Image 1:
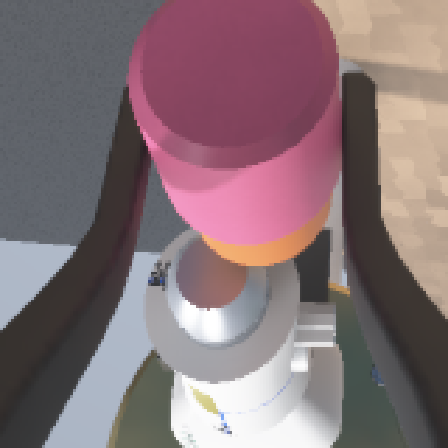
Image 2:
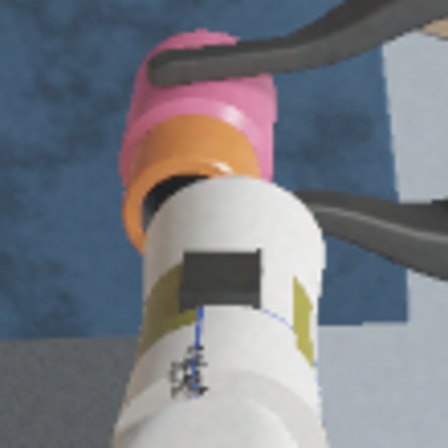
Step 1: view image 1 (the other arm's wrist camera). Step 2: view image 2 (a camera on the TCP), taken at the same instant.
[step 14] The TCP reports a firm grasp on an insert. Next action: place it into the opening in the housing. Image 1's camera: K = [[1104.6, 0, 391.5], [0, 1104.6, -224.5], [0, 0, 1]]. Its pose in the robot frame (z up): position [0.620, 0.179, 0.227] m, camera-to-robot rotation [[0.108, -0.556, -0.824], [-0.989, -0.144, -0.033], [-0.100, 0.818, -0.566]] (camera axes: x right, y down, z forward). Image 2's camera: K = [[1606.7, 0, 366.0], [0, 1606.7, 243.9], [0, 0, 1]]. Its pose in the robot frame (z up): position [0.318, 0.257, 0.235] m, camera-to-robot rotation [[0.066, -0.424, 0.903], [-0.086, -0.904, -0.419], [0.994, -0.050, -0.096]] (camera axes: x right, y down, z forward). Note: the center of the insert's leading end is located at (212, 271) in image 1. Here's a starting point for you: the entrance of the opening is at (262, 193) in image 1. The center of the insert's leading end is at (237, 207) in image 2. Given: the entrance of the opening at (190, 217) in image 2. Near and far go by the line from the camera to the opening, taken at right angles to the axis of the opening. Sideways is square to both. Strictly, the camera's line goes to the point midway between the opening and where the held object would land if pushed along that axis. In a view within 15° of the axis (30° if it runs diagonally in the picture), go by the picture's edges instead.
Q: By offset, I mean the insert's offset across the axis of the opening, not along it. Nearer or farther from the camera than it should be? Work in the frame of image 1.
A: nearer

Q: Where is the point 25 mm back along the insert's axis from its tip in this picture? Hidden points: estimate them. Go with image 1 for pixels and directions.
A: (234, 327)

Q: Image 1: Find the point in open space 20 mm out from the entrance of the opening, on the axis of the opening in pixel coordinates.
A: (275, 248)

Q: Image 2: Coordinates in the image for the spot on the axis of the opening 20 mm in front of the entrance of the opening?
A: (178, 310)

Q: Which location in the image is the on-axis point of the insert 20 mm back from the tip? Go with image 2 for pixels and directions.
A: (230, 305)

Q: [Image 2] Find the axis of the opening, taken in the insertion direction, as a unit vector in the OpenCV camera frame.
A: [-0.03, -0.51, 0.86]

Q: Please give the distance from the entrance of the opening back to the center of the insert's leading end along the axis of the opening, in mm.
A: 8.3

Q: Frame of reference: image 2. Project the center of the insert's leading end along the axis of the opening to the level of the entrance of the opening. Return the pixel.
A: (240, 172)

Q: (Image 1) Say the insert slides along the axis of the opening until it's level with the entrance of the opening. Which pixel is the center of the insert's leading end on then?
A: (203, 249)

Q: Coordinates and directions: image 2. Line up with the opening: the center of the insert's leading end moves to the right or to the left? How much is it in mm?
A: 5.3 mm left

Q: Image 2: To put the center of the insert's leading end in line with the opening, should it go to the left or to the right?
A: Left
